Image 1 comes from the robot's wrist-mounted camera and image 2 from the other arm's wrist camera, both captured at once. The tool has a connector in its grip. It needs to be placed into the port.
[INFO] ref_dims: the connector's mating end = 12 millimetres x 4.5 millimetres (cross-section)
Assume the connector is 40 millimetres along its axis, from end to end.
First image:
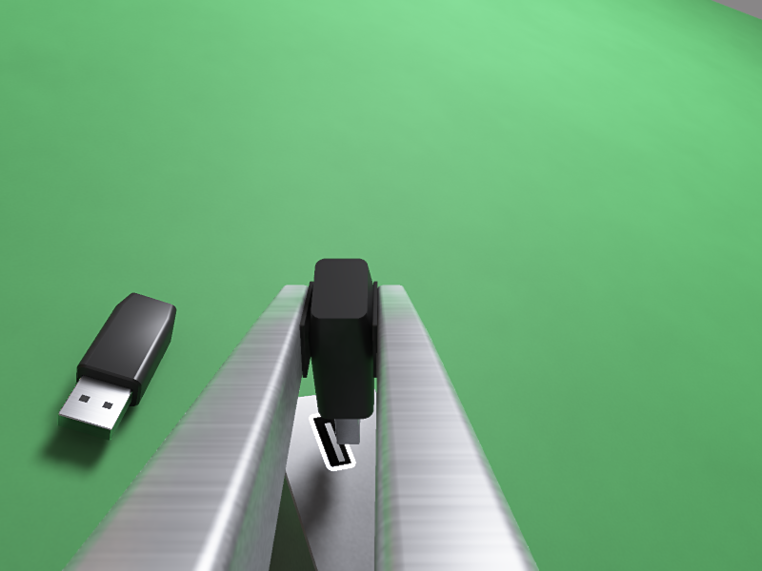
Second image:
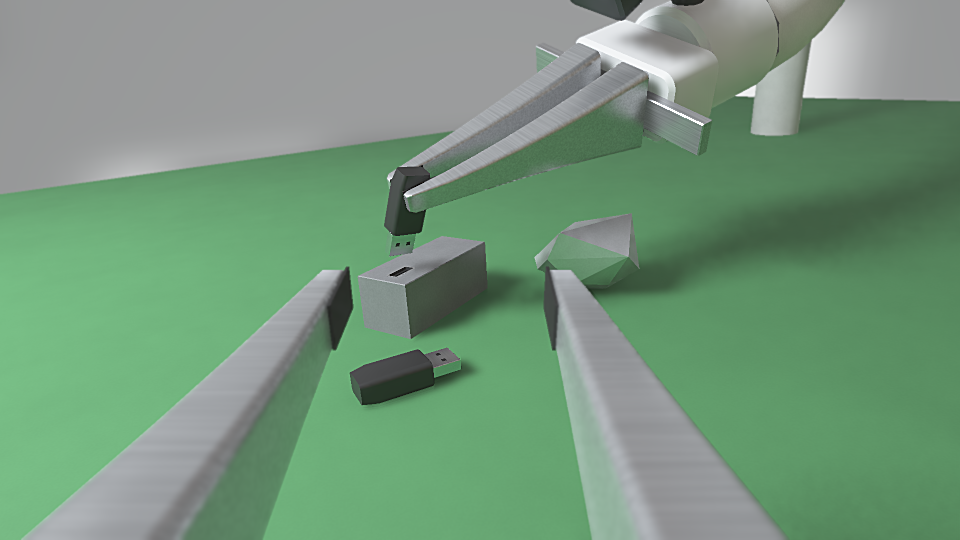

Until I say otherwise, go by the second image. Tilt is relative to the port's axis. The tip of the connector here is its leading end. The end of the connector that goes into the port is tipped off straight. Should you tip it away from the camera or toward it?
toward
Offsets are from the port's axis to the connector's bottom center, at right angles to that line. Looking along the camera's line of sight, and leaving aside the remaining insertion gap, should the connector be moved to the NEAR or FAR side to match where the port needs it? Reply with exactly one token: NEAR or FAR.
NEAR
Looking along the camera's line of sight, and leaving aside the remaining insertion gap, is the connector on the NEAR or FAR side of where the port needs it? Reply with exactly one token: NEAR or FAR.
FAR
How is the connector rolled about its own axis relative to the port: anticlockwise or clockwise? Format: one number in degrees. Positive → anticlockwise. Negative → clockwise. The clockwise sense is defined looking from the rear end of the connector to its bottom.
-22
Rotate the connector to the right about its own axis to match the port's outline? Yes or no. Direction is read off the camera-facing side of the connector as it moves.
Yes
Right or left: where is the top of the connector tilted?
right
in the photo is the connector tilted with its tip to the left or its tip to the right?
left
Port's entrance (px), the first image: (331, 440)
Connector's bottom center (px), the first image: (349, 418)
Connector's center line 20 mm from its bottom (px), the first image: (345, 360)
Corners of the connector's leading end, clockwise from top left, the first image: (339, 393), (361, 393), (359, 445), (336, 445)
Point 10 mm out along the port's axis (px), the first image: (345, 412)
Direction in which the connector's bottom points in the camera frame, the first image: [0.00, 0.67, 0.74]
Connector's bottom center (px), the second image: (398, 252)
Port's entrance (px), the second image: (401, 271)
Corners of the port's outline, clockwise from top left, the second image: (388, 275), (405, 266), (413, 268), (396, 277)
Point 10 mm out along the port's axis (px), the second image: (398, 250)
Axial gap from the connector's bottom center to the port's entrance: 8.8 mm
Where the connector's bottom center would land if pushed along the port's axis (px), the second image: (400, 270)
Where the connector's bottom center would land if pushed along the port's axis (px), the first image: (337, 443)
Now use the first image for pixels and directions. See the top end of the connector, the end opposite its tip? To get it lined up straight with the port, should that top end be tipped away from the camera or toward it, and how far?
Away from the camera, 13 degrees.
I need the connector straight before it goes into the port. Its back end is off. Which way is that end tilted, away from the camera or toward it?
Toward the camera.
